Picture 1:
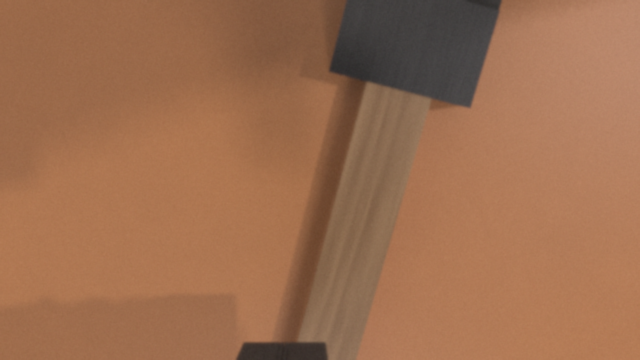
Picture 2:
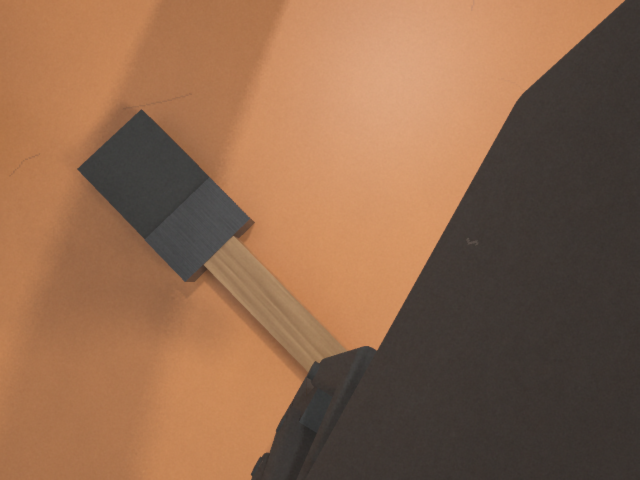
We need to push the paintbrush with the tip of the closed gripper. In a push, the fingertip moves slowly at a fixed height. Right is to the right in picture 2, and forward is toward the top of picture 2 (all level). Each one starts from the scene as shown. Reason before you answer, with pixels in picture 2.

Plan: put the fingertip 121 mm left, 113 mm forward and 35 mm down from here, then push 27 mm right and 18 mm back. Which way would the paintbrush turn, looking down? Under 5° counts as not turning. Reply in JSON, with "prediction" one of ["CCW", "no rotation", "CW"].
Center of mass: [228, 257]
Path: [57, 135] to [113, 173]
Looking along the push, its line passes 3 mm left of the center of mass.
That leaves almost no lever to turn it.
Answer: {"prediction": "no rotation"}

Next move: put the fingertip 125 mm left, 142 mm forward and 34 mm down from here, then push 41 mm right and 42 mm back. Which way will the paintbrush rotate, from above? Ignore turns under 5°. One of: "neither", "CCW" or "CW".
Center of mass: [228, 257]
Path: [48, 74] to [133, 161]
The line of the push goes through the center of mass.
That leaves almost no lever to turn it.
Answer: neither
